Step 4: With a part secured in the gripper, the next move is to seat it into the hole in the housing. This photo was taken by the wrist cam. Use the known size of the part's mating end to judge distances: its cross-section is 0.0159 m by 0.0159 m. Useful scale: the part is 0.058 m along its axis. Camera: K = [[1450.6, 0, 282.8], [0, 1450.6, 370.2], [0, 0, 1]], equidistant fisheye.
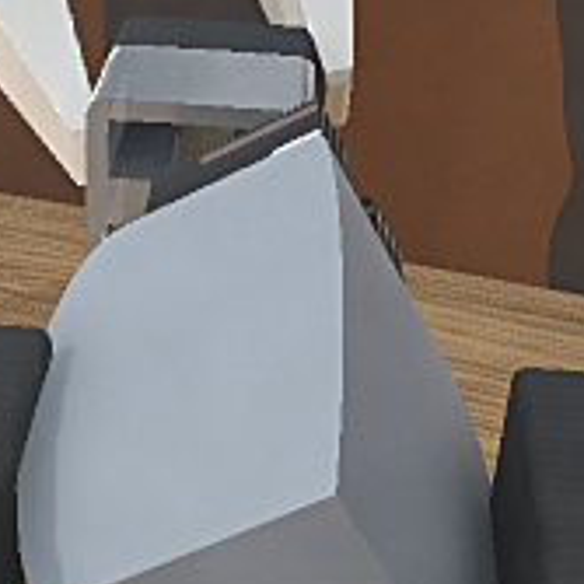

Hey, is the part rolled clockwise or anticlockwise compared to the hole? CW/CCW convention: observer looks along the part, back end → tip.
Anticlockwise
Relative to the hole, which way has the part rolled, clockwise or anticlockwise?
Anticlockwise
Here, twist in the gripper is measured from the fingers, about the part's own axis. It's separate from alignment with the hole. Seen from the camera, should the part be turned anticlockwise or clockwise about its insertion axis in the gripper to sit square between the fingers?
Clockwise
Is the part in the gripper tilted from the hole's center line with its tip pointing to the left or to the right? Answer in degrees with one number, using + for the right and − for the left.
-1.7
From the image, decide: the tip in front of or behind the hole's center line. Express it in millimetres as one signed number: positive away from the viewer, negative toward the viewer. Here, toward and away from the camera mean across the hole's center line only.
-3.8
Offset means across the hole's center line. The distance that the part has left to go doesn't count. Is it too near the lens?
Yes
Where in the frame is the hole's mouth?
(194, 207)
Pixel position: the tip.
(277, 208)
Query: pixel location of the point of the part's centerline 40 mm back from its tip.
(272, 483)
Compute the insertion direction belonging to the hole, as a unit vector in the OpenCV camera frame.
[0.03, -0.53, 0.85]
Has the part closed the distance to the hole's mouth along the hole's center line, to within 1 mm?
No
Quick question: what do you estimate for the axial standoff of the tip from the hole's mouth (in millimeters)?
5.6 mm
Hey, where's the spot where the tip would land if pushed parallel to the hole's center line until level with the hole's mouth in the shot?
(279, 181)
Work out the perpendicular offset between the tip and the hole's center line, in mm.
8.2 mm
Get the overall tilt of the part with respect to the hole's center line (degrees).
1.7 degrees
